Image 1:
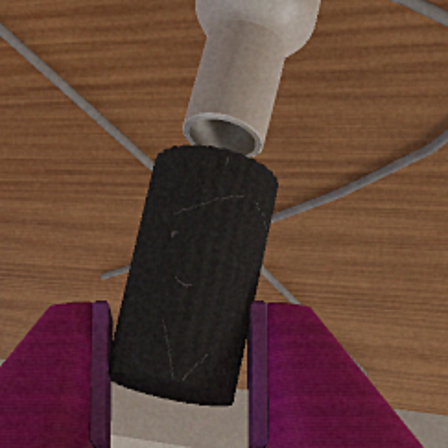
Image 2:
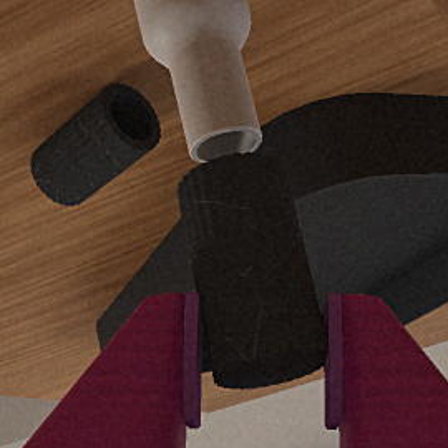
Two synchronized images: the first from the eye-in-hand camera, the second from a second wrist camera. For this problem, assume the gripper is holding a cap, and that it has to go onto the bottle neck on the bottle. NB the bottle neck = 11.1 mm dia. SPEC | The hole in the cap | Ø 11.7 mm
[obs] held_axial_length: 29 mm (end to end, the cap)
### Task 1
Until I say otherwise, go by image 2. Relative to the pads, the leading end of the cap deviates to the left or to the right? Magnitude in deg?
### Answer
left, 12°
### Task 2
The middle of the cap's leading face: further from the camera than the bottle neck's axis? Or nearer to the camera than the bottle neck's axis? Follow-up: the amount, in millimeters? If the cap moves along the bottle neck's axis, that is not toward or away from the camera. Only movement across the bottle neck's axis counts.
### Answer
further, 0.5 mm
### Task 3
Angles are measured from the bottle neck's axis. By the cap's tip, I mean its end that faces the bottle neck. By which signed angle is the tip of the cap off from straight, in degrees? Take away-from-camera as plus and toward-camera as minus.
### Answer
+5°
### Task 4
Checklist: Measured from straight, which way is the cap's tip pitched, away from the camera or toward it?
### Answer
The tip is pitched 5° away from the camera.
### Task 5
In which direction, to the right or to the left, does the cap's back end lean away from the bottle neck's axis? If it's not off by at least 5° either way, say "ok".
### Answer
ok
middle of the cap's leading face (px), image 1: [216, 173]
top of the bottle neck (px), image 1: [222, 138]
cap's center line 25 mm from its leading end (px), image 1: [176, 356]
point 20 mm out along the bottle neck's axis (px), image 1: [186, 274]
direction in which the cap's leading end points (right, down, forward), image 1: [0.21, -0.96, 0.17]
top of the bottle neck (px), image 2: [226, 147]
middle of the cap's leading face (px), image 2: [231, 183]
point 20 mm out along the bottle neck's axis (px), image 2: [257, 272]
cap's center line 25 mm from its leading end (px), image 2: [266, 340]
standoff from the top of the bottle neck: 5.6 mm
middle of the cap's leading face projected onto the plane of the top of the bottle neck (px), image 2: [223, 149]
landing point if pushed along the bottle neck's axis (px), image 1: [226, 137]
